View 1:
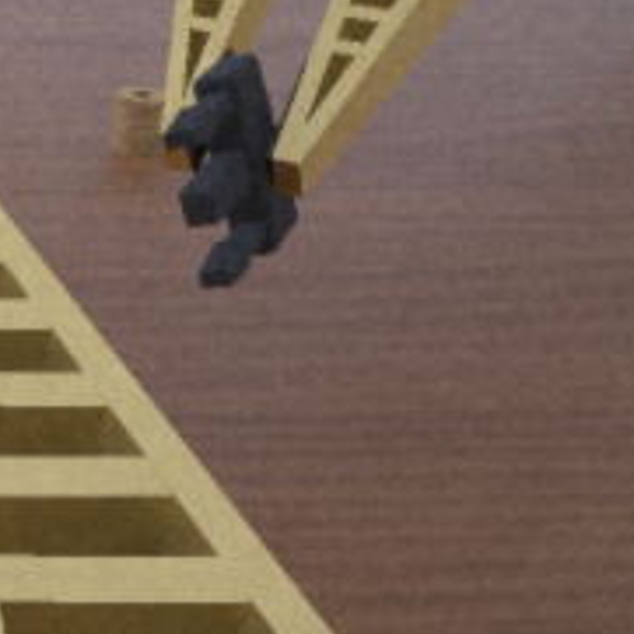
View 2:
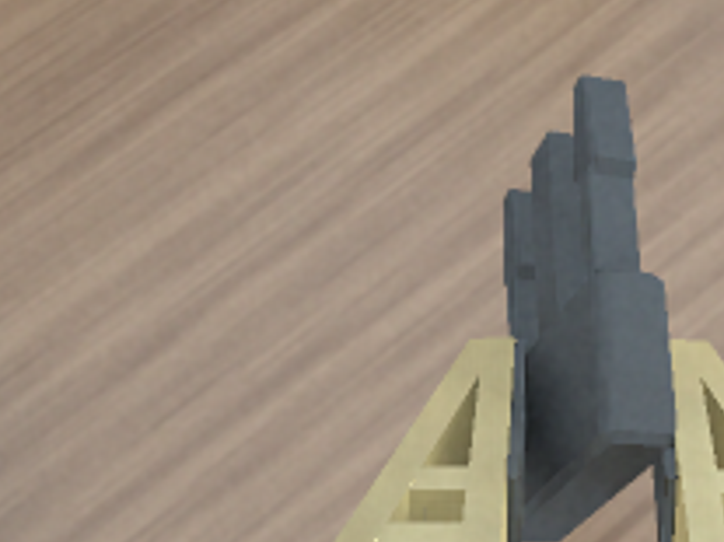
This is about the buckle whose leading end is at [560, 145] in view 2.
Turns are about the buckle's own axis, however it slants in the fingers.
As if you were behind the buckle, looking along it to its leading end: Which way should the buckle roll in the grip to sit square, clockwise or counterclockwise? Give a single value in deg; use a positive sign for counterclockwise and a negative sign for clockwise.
20
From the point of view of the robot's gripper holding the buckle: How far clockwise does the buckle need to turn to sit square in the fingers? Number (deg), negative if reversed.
-20
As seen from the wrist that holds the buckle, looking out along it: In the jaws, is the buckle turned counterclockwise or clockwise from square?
Clockwise
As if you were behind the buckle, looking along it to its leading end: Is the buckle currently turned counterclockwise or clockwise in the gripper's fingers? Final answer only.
Clockwise
